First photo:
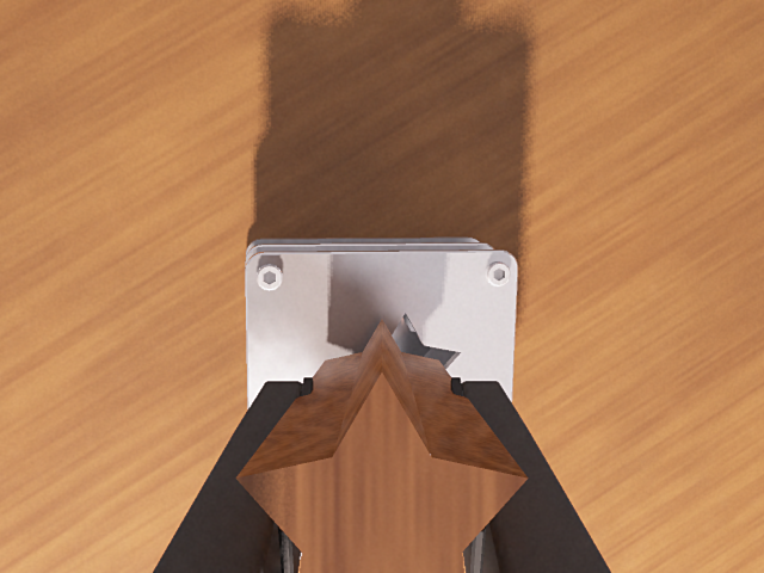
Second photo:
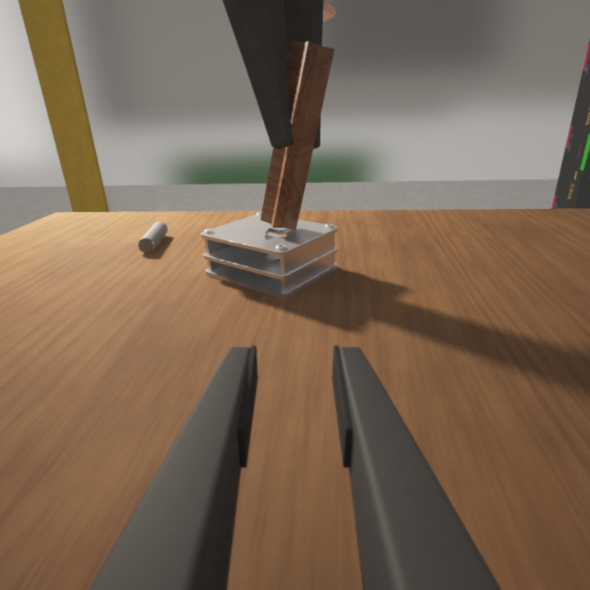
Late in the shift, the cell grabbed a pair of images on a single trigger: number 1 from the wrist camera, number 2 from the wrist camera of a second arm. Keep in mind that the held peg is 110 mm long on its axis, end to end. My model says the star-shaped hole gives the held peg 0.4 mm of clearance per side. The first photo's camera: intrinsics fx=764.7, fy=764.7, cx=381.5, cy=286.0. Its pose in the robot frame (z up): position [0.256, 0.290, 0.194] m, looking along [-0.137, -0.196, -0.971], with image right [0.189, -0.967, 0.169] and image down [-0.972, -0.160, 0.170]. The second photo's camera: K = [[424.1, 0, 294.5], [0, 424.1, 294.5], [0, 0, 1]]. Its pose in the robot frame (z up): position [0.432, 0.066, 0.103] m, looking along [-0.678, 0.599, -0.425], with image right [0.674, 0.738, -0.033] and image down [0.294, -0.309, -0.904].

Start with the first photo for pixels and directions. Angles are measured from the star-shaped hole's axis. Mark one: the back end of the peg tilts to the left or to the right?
left
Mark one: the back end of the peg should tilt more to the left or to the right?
right
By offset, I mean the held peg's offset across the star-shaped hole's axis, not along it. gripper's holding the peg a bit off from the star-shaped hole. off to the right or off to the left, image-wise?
to the left
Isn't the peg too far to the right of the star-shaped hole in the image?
No
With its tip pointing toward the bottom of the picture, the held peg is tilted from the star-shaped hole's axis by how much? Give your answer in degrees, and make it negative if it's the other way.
10
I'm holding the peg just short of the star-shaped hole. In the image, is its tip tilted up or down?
Down
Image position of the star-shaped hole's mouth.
x=404, y=372
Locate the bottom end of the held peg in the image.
x=382, y=378
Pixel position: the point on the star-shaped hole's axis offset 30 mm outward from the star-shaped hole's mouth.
x=433, y=413
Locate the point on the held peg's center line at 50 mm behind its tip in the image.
x=382, y=414
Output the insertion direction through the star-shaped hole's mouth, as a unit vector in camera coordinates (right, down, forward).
[-0.17, -0.17, 0.97]
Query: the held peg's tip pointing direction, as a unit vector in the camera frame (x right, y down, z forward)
[0.00, 0.00, 1.00]
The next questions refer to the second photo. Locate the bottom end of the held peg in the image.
x=280, y=224
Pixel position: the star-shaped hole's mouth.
x=274, y=233
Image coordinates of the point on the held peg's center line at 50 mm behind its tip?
x=294, y=150
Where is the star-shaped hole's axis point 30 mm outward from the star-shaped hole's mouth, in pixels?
x=272, y=189
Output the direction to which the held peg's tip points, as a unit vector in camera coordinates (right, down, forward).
[-0.20, 0.90, 0.39]
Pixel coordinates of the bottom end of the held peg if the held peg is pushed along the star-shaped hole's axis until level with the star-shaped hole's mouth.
x=280, y=231
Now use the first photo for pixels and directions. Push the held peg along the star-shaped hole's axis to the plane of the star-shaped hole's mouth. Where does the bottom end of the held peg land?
x=378, y=372
